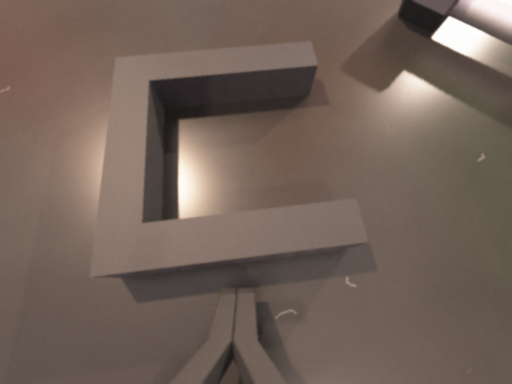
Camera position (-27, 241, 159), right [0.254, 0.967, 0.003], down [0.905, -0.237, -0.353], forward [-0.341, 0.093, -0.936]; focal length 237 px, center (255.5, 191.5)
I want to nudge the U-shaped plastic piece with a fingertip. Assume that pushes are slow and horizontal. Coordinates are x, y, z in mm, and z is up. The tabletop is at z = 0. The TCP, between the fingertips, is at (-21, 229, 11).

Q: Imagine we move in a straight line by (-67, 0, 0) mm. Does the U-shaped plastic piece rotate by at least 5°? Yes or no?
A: No
